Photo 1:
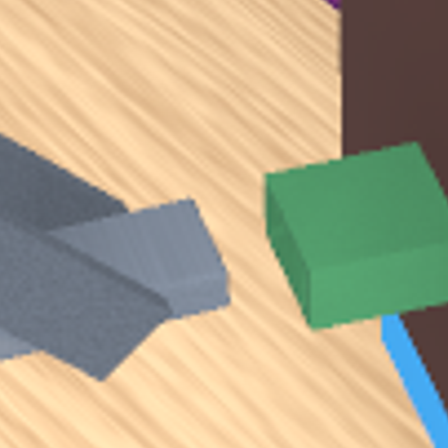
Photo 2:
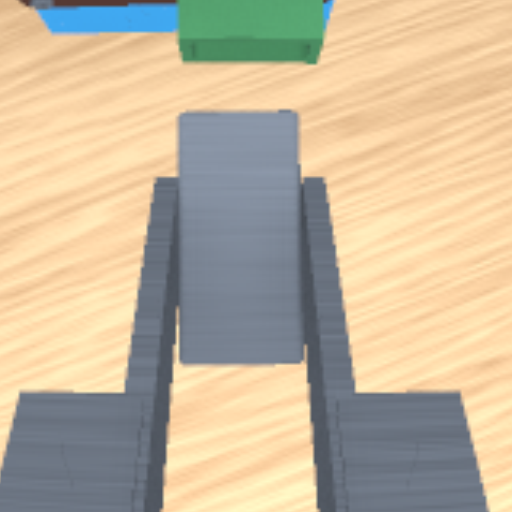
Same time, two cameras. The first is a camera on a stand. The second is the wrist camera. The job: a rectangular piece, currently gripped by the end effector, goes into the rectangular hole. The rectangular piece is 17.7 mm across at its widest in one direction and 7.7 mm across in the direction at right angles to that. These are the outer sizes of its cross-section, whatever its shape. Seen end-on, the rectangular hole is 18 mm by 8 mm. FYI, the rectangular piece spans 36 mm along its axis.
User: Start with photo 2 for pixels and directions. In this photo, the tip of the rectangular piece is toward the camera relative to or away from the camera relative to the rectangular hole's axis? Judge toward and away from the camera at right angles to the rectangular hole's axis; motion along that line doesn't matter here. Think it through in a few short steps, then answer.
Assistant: Photo 2: tip at (237, 116), rectangular hole at (250, 51)
Photo 1: tip at (211, 251), rectangular hole at (287, 252)
Let g be the gap along the axis, d the offset away from photo 2's camera, and s the offset to the right in photo 2
s ≈ -1.9 mm
In photo 2 it looks 9.6 mm out along the axis: 0.94 g + 0.33 d = 9.6
In photo 1 it looks -2.4 mm across the axis (down is positive): 0.73 d + 0.69 s = -2.4
Solving: g = 10.7 mm, d = -1.5 mm
Final answer: Toward
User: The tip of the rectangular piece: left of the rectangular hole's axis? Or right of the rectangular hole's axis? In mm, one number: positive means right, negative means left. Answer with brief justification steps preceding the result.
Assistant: Tip at (237, 116), rectangular hole at (250, 51)
Gap along the axis ≈ 10.7 mm
Pushed straight in, it lands at (238, 47)
Its miss has a component of 12.3 px left
Scale that way ≈ 6.56 px/mm
Offset = 12.3 / 6.56 = 1.9 mm
Final answer: -1.9
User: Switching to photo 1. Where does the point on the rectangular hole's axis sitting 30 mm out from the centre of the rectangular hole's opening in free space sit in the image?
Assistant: (85, 294)
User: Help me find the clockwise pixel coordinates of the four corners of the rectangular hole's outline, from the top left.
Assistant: (267, 191), (305, 272), (306, 313), (268, 232)
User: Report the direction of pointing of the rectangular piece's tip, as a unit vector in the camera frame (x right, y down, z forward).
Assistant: [0.97, -0.22, 0.09]
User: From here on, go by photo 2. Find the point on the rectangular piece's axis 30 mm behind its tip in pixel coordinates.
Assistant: (241, 321)
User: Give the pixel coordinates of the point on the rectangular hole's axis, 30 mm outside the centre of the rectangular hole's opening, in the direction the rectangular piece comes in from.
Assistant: (250, 247)
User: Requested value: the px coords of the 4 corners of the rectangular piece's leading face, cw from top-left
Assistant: (180, 111), (295, 110), (292, 120), (183, 122)
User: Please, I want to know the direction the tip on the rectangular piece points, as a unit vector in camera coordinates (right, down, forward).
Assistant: [-0.02, -0.99, 0.10]
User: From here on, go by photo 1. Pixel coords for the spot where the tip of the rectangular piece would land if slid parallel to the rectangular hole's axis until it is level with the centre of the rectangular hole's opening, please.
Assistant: (283, 236)
